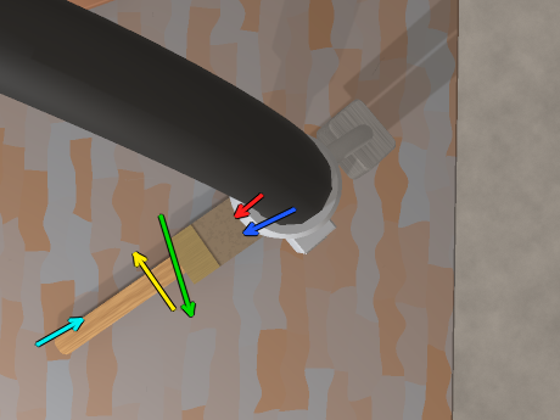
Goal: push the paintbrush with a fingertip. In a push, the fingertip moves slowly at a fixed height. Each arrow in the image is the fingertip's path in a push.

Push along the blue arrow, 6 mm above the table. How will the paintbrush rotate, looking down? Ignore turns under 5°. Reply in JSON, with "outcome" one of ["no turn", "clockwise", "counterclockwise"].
{"outcome": "no turn"}
